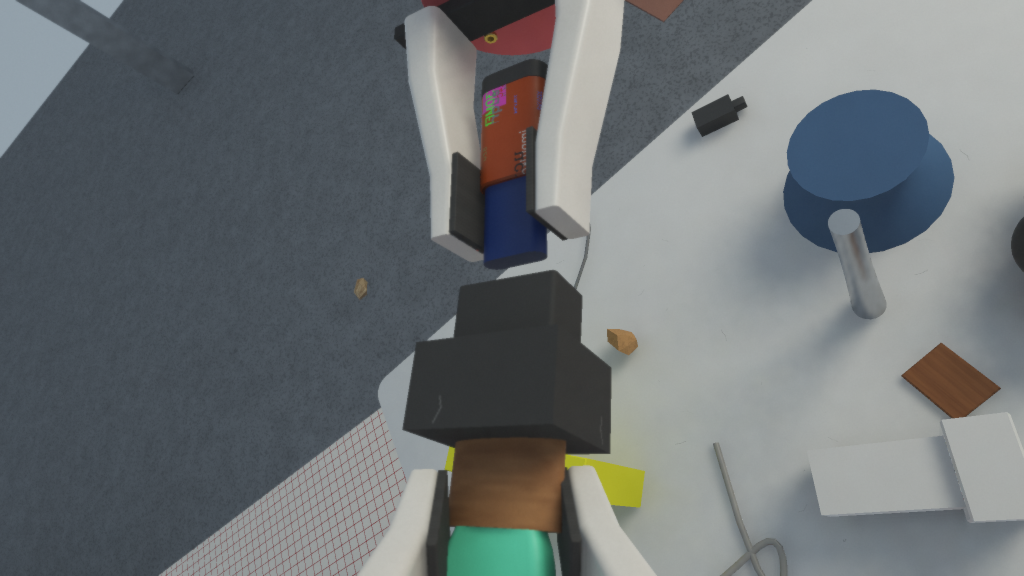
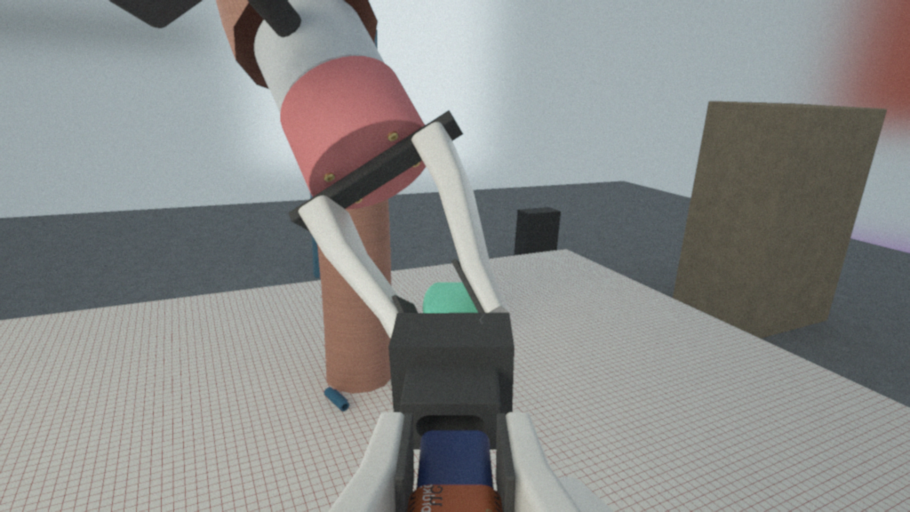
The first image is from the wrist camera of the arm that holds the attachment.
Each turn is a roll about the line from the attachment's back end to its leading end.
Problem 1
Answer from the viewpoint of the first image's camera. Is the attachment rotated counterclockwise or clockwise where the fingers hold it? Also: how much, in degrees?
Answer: 30 deg counterclockwise
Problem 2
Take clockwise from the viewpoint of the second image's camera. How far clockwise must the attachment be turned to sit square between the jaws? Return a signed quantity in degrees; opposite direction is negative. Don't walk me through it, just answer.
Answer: -30
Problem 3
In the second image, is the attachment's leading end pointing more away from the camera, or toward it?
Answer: toward
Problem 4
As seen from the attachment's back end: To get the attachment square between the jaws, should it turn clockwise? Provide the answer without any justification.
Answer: yes
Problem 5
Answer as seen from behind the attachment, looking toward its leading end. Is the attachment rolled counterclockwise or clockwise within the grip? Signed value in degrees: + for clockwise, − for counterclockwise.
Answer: -30
